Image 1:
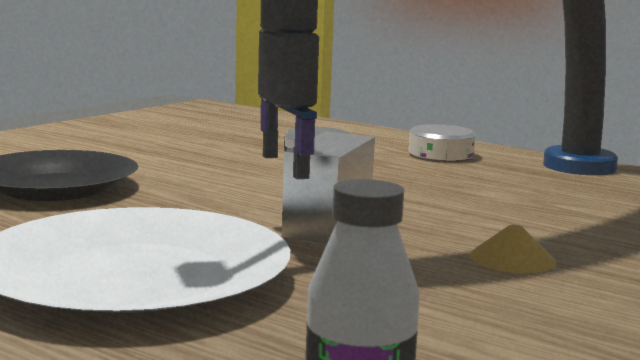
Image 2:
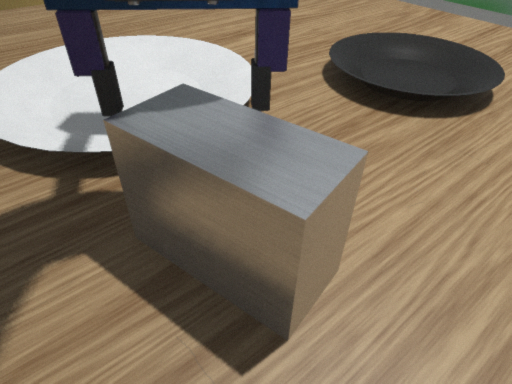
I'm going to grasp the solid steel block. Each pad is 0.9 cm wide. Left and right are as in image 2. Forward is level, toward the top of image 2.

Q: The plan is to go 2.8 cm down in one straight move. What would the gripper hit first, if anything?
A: Nothing
